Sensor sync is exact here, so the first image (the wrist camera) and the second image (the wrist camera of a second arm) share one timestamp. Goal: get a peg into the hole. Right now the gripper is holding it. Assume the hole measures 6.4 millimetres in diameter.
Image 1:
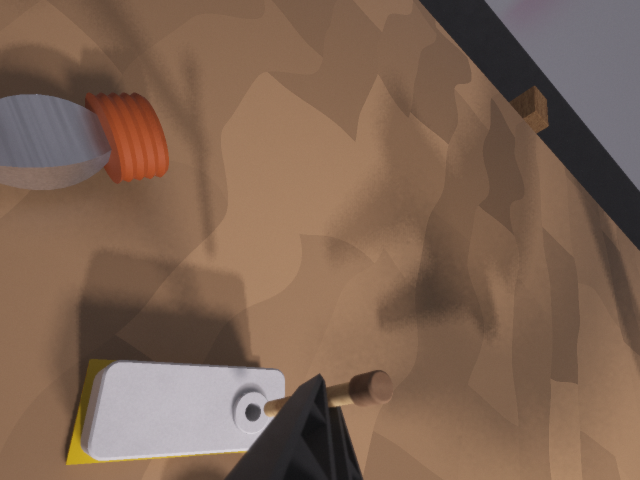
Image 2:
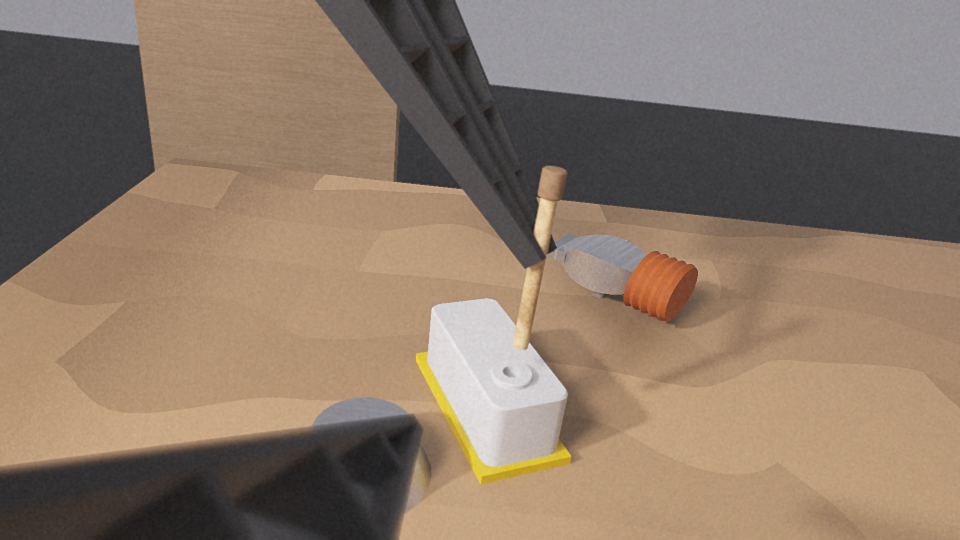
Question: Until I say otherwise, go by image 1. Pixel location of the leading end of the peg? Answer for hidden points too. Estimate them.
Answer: [270, 408]

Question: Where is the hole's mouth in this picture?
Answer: [253, 412]

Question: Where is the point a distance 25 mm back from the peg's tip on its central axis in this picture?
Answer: [306, 401]

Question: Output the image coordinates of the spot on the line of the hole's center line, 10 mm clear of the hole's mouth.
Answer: [265, 411]

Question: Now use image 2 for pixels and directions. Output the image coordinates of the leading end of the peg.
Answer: [520, 346]

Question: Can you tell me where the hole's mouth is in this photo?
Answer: [511, 371]

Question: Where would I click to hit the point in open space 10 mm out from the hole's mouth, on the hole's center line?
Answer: [515, 347]

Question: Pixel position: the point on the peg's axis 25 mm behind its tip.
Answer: [533, 277]

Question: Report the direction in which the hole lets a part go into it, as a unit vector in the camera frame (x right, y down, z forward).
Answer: [-0.10, 0.88, 0.47]

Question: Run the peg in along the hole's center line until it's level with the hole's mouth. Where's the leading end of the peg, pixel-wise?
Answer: [515, 373]

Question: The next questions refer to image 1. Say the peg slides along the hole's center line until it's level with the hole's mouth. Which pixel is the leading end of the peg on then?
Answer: [256, 409]

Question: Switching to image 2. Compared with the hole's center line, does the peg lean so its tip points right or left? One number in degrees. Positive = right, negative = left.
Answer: -2

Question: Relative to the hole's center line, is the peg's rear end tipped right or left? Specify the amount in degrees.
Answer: 2 degrees right

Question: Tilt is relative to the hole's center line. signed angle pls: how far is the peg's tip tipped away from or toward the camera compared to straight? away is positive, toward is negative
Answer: -4°

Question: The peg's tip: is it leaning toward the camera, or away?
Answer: toward

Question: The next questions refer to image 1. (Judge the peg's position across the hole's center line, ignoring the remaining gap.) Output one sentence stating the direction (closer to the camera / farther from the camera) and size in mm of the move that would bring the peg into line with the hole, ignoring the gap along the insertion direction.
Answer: Move it 1 mm closer to the camera.

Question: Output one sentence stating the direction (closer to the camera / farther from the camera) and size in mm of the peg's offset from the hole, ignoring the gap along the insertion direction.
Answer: The peg is 1 mm farther from the camera.

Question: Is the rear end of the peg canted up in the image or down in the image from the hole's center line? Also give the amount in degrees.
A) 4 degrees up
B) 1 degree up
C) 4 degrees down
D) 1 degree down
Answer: A
